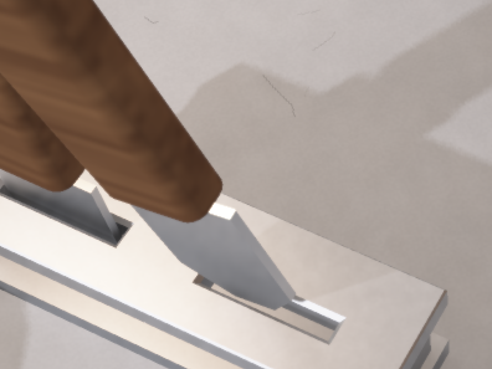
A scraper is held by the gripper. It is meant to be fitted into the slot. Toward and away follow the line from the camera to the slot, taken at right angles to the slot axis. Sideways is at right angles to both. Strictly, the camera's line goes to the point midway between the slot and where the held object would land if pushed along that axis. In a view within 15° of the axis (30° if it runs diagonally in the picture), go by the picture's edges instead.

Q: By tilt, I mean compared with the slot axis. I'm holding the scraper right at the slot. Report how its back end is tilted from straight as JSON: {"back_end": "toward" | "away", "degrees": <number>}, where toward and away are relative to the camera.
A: {"back_end": "away", "degrees": 6}
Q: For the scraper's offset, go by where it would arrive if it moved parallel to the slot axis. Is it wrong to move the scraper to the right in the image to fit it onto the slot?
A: No
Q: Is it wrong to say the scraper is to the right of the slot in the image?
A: Yes
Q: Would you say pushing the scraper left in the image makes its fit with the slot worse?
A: Yes
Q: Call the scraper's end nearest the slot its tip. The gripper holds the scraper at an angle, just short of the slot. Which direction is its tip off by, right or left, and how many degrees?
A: Right, 12 degrees
